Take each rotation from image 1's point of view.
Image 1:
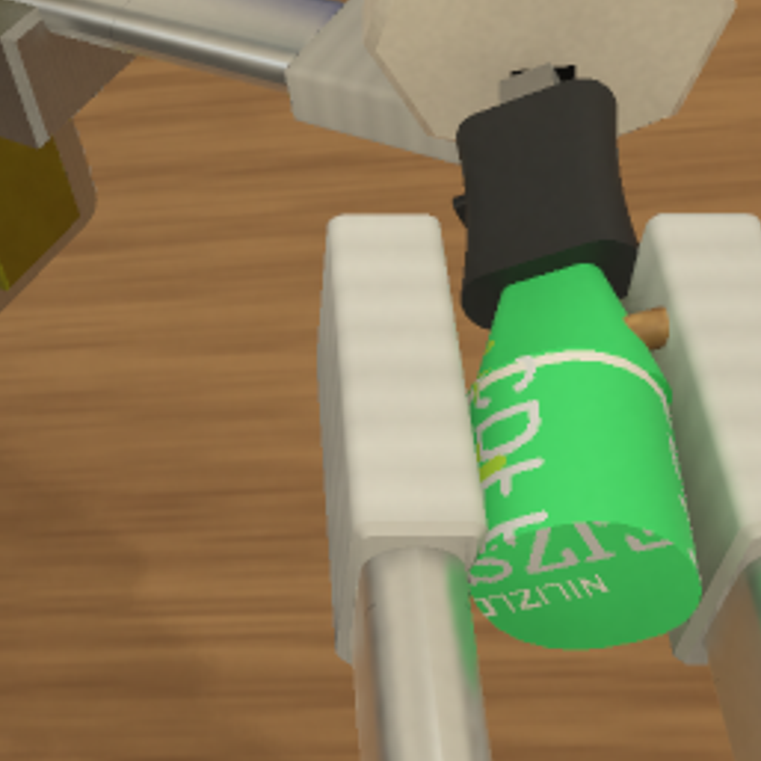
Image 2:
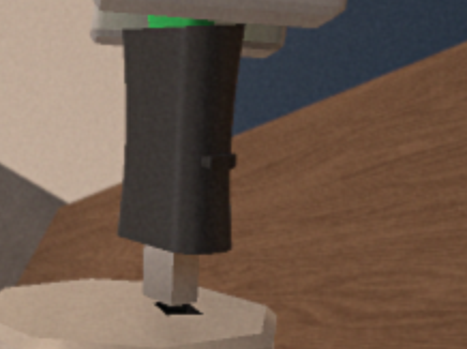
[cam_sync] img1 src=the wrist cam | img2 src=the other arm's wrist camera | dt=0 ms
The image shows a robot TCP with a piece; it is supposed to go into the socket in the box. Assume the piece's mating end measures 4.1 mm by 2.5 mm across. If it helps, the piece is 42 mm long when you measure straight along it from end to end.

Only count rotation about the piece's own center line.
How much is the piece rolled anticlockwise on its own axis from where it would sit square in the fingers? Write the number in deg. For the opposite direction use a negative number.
30

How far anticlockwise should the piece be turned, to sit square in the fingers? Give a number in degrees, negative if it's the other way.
-30
